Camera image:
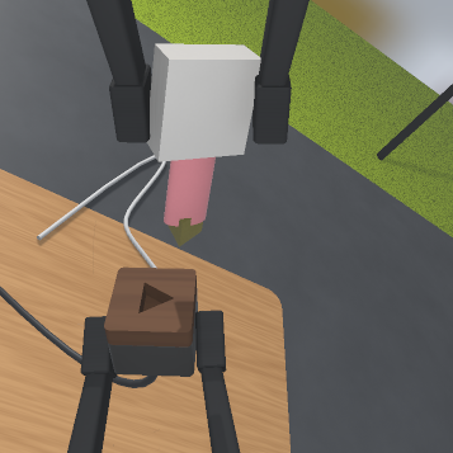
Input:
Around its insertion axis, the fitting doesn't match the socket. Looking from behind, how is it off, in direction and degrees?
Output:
Counter-clockwise by 24.9°
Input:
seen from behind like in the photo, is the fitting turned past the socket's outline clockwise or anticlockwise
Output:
anticlockwise
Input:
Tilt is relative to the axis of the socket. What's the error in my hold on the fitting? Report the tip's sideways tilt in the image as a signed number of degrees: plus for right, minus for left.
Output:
-9.8°
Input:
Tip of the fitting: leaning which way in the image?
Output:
Left
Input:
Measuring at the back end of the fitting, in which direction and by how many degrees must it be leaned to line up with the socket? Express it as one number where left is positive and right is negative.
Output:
+9.8°
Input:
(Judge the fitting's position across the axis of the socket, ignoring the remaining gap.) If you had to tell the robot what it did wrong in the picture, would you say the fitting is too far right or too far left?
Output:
I'd say it's too far right.
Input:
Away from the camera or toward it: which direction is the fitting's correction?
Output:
Toward the camera.
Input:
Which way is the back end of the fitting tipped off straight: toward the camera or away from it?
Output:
The back end is tipped away from the camera.
